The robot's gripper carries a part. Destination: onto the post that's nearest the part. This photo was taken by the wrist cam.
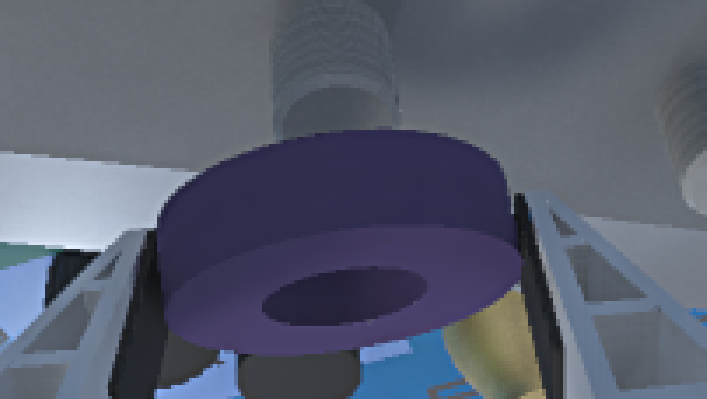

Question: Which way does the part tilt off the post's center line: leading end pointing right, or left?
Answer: Left
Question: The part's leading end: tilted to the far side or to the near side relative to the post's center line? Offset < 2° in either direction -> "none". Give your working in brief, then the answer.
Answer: If it were straight, the part would be seen about 46° from end-on
It's seen about 67° from end-on
Its tail end leans 67 - 46 = 21° to the far side, so its leading end points to the near side
So: Near side
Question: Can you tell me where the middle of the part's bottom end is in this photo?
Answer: (332, 210)
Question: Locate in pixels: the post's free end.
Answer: (337, 128)
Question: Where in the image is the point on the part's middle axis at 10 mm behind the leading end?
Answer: (344, 290)
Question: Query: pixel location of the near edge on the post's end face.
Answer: (334, 86)
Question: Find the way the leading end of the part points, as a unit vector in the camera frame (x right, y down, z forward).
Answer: [-0.14, -0.93, 0.34]
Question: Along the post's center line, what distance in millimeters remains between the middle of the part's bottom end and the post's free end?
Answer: 14.8 mm
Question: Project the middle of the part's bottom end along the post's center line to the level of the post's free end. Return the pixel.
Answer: (325, 125)
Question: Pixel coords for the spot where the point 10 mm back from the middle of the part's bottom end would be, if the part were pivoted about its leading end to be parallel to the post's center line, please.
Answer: (337, 275)
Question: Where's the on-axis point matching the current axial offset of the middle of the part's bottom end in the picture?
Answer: (345, 212)
